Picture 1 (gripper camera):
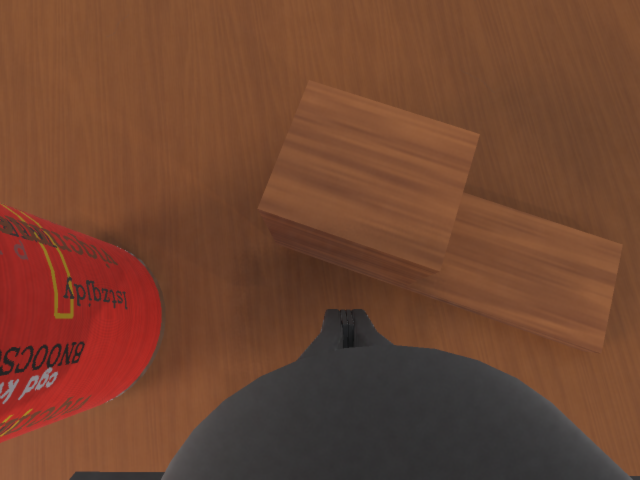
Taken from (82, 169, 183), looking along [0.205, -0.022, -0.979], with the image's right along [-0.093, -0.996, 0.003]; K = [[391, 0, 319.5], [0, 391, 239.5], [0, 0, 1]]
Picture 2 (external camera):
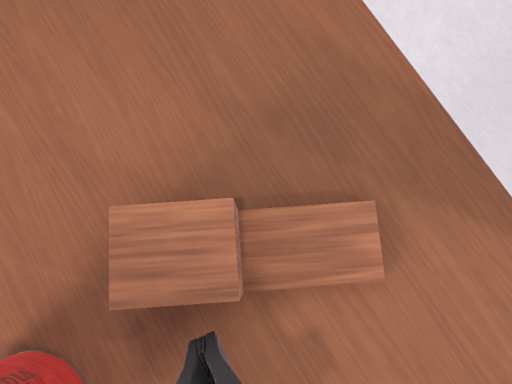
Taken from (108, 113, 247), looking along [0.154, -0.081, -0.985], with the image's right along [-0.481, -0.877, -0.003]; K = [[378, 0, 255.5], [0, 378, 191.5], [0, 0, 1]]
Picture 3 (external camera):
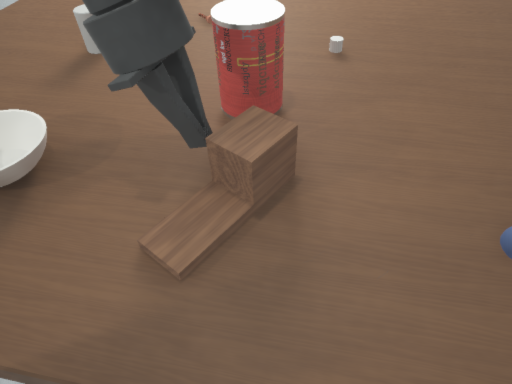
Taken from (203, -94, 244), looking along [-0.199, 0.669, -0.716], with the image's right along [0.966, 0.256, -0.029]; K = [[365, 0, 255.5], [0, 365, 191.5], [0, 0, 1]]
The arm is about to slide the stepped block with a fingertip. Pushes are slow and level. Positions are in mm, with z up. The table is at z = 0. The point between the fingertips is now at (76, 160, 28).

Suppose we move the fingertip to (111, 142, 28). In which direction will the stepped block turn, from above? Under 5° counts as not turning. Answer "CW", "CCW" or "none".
none
